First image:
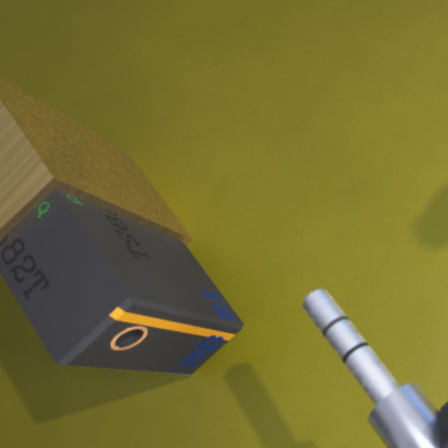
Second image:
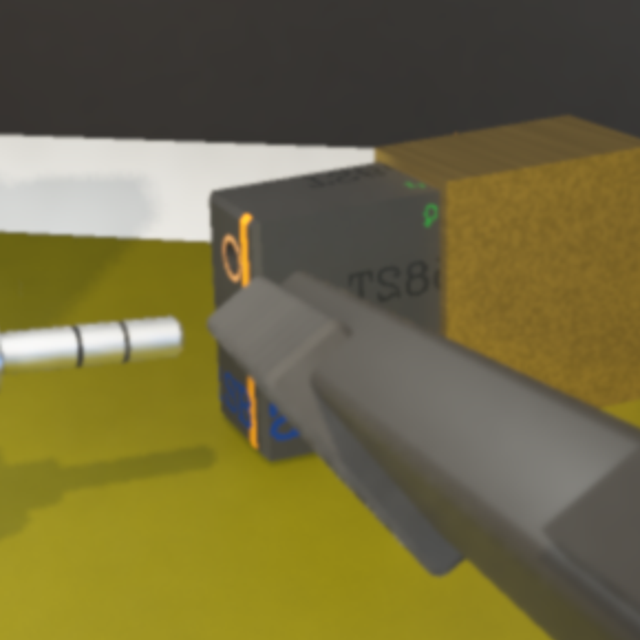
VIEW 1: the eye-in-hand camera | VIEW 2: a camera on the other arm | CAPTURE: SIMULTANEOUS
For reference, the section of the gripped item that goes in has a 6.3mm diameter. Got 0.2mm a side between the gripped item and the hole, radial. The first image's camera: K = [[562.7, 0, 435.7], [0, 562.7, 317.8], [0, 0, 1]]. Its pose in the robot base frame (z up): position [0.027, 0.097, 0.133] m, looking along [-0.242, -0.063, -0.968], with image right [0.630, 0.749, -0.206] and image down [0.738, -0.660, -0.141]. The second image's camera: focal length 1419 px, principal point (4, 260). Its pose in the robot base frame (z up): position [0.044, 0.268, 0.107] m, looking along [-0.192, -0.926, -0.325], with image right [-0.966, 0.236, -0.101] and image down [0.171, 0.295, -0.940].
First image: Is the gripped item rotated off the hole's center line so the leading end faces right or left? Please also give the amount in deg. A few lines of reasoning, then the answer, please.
Leading end at (312, 296)
30 mm back along its center line: (392, 402)
If it were straight, that would be at (397, 403)
The difference has a component of 5.1 px left
At about 4.92 px/mm, that's 5.1 / 4.92 = 1.0 mm
Its back end leans asin(1.0 / 30) = 2° that way, so its leading end points right
=> right, 2°

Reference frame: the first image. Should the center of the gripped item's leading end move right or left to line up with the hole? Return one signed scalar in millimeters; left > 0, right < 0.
37.9

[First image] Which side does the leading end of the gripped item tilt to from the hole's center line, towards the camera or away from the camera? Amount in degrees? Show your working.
Leading end at (312, 296)
30 mm back along its center line: (392, 402)
If it were straight, that would be at (397, 403)
The difference has a component of 3.1 px towards the camera
At about 1.18 px/mm, that's 3.1 / 1.18 = 2.6 mm
Its back end leans asin(2.6 / 30) = 5° that way, so its leading end points away from the camera
=> away, 5°

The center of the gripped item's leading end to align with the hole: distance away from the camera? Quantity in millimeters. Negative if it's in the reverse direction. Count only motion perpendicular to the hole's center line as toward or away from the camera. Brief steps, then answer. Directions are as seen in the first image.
The first image: leading end at (312, 296), hole at (129, 338)
The second image: leading end at (179, 336), hole at (232, 258)
Let g be the gap along the axis, d the offset away from the first image's camera, and s the offset to the right in the first image
s ≈ 37.9 mm
In the first image it looks 10.2 mm out along the axis: 0.87 g + 0.49 d - 0.07 s = 10.2
In the second image it looks 10.6 mm across the axis (down is positive): 0.73 d + 0.68 s = 10.6
Solving: g = 26.5 mm, d = -20.8 mm
=> 20.8
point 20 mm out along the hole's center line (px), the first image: (171, 402)
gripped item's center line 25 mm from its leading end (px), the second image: (24, 351)
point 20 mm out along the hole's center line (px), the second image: (131, 276)
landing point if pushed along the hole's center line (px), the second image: (333, 306)
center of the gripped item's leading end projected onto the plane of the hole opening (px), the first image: (246, 212)

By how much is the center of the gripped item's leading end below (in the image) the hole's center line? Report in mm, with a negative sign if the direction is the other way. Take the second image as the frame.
11.5

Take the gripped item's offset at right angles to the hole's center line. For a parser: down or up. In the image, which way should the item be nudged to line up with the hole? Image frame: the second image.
up
